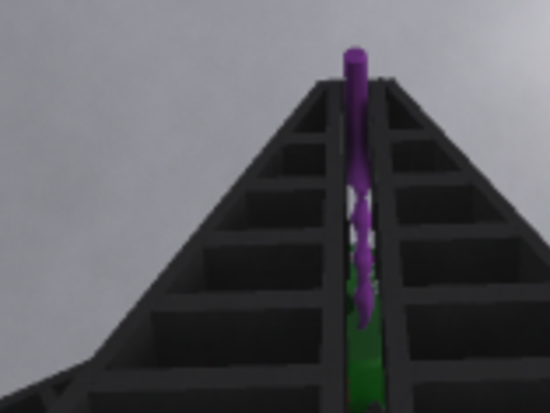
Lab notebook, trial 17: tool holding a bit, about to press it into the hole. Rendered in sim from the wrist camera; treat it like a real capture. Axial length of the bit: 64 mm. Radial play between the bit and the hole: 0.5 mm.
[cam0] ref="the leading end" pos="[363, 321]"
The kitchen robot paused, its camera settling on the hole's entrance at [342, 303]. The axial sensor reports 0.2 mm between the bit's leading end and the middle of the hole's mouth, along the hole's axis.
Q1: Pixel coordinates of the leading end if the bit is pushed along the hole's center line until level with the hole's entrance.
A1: [363, 322]

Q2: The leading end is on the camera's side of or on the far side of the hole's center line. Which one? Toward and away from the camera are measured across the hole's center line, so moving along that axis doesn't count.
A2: Camera's side

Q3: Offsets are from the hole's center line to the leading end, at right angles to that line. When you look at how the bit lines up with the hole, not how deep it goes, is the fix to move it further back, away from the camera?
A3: Yes

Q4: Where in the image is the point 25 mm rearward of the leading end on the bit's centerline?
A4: [360, 225]

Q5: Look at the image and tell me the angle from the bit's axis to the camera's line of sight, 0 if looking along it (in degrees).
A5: 38

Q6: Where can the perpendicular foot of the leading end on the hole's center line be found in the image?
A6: [342, 303]

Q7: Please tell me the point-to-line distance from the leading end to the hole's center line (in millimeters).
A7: 5.9
